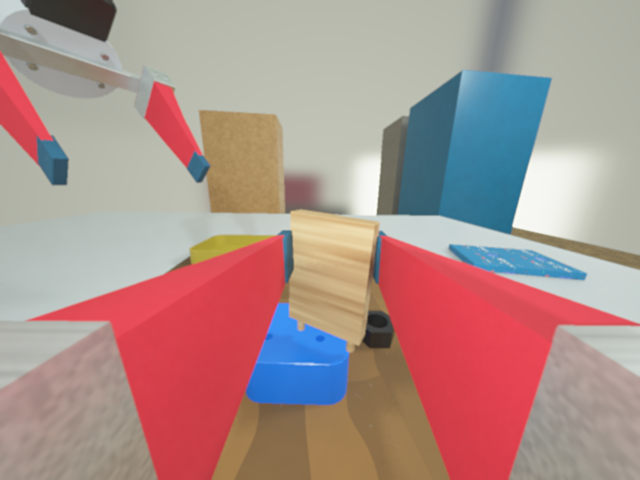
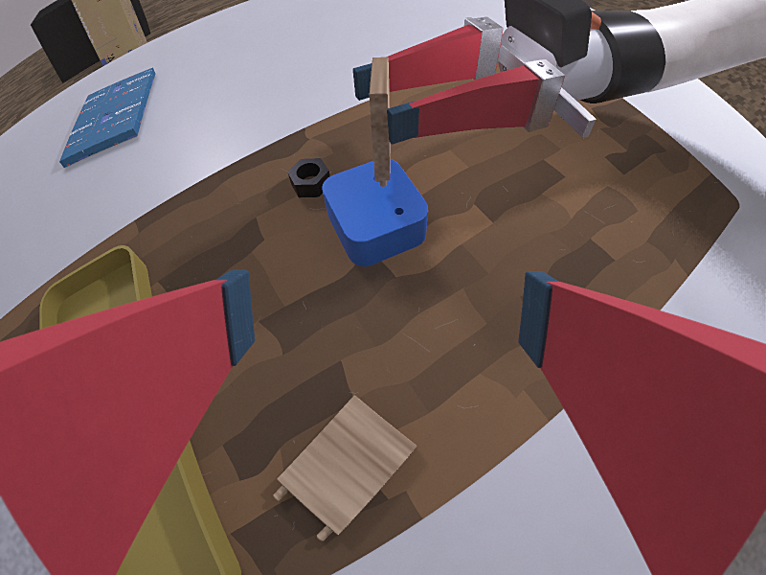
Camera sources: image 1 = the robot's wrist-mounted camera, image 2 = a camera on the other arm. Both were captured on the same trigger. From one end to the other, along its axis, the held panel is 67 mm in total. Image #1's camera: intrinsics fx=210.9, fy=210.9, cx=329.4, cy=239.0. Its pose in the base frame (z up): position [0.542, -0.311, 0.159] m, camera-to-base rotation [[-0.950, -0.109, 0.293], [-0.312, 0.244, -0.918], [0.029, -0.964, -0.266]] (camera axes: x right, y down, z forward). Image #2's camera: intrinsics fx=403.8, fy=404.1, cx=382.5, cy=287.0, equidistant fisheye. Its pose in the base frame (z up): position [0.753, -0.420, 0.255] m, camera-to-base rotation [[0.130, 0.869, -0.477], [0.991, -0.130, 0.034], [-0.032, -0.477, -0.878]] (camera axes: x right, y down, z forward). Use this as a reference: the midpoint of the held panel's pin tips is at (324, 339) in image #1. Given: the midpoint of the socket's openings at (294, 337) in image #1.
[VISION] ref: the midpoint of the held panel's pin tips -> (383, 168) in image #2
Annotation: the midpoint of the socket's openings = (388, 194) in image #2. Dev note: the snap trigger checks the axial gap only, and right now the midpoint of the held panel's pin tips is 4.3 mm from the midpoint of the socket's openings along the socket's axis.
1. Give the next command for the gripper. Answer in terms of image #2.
Swing the held panel's rear end 2° to the near side, pivoting on its tip. Turn it 26° counterclockwise, as seen from its rear end. Shift the held panel 2.1 mm right and 18.0 mm to the near side. Then push it straight in.
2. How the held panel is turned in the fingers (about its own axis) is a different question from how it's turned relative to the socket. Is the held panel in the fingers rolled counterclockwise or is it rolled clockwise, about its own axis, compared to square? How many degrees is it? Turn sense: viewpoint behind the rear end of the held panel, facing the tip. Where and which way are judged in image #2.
clockwise, 26°
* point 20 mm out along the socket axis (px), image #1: (293, 306)
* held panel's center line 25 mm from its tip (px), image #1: (327, 298)
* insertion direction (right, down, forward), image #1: [-0.03, 0.96, 0.27]
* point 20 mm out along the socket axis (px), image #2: (387, 170)
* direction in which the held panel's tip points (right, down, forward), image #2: [0.03, 0.51, 0.86]
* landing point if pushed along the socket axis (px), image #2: (383, 173)
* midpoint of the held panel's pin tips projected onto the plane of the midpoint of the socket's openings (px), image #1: (324, 345)
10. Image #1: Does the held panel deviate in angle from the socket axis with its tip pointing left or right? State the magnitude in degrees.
left, 2°
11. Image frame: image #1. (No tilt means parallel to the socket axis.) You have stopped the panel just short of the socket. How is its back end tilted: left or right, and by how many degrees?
Right, 2°
